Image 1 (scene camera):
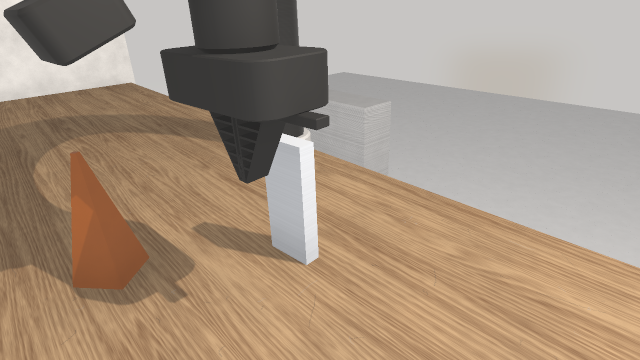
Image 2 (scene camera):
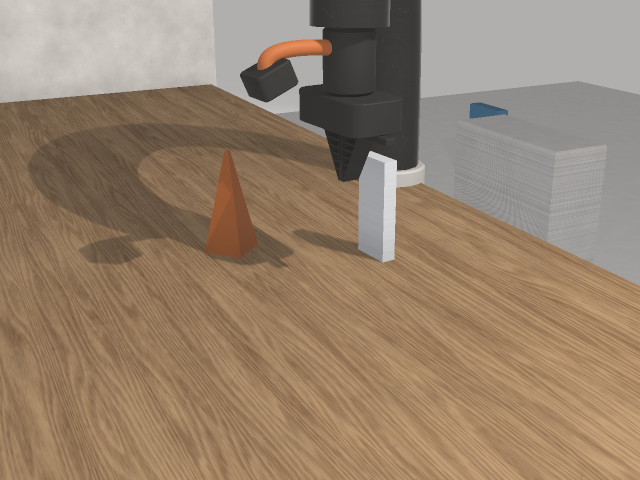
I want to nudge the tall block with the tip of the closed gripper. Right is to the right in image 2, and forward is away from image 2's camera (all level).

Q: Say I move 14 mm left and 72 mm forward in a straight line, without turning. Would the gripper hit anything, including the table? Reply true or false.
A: false
